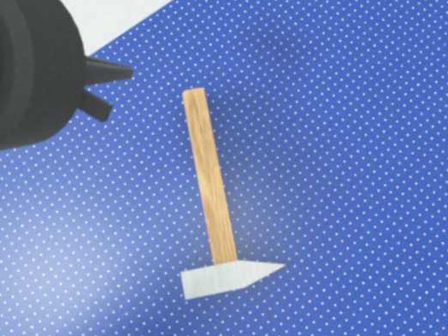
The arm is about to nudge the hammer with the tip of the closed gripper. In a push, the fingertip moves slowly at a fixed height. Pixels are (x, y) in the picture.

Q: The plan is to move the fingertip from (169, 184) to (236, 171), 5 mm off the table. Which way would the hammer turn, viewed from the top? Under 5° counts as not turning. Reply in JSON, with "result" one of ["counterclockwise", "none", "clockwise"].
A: {"result": "clockwise"}
